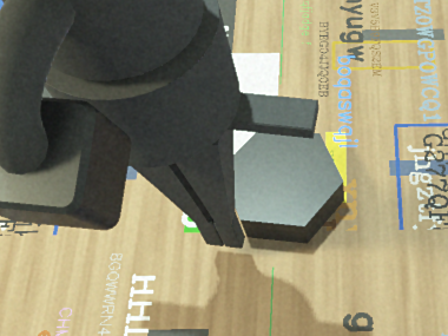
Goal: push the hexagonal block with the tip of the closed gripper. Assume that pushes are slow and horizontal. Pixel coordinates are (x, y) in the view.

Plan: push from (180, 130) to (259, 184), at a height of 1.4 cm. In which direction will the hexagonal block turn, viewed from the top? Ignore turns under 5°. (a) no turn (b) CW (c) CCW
c
